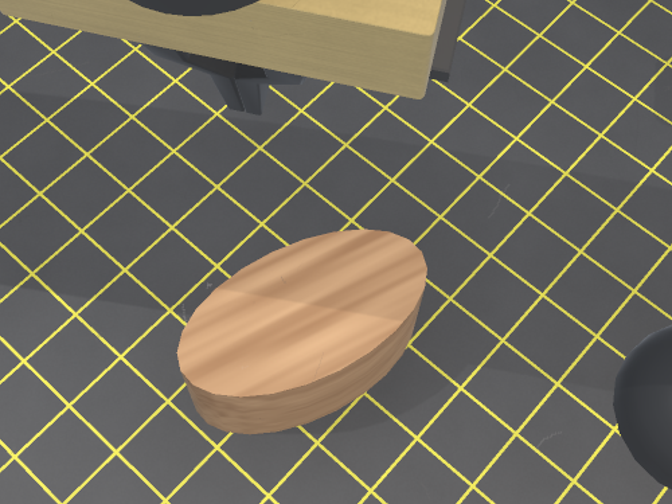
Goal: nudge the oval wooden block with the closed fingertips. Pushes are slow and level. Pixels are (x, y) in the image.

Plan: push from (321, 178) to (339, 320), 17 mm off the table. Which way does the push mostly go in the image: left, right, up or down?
down

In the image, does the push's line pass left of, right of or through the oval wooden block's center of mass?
Right of it

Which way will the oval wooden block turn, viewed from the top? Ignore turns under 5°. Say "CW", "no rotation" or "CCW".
CW
